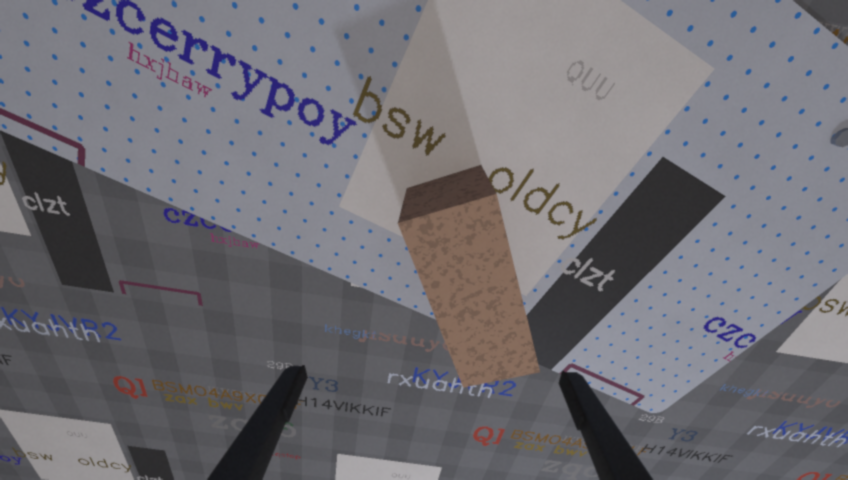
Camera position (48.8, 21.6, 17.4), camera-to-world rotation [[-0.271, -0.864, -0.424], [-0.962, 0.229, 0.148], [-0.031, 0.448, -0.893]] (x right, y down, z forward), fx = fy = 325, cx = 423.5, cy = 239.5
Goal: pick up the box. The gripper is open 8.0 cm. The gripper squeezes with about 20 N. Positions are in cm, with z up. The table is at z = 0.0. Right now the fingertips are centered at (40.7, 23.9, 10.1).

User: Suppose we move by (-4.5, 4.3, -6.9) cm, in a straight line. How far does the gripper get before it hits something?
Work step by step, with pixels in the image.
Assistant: Path of the gripper's tip: (431, 373) to (381, 342)
Height above the table: 10.1 cm to 3.2 cm
After 7.1 cm, a finger hits the box at (467, 345).
Answer: About 7.1 cm

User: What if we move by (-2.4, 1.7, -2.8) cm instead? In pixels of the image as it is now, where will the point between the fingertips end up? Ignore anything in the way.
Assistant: (409, 366)

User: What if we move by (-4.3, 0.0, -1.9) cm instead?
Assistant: (458, 407)

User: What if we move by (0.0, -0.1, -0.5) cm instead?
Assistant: (435, 360)
